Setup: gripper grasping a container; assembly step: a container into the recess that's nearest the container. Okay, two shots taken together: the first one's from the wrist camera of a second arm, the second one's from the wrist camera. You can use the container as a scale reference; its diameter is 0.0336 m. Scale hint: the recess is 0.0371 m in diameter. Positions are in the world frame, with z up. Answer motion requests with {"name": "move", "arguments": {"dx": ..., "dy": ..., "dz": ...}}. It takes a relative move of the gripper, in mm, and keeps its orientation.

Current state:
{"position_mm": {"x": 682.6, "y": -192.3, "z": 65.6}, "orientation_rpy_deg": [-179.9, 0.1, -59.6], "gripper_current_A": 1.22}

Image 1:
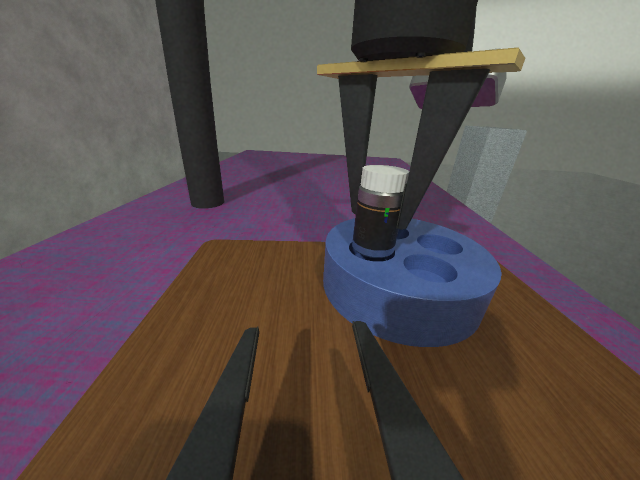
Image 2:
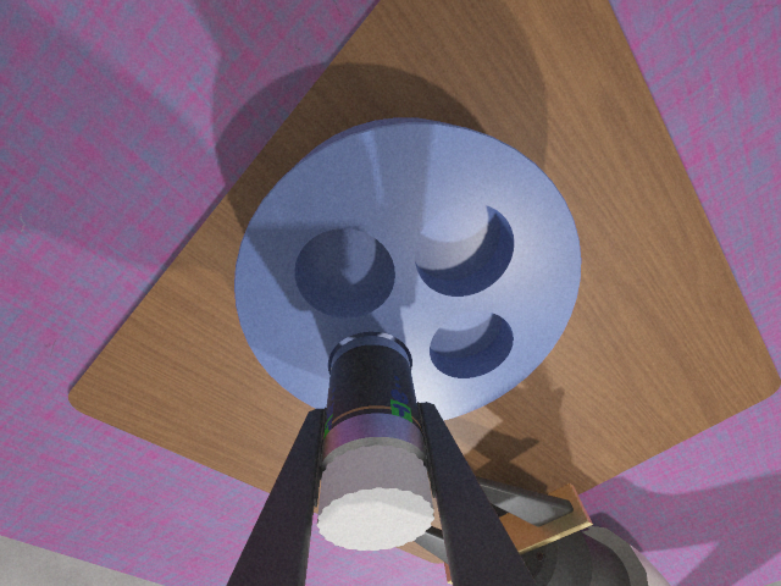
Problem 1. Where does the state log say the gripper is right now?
{"x": 682.6, "y": -192.3, "z": 65.6}
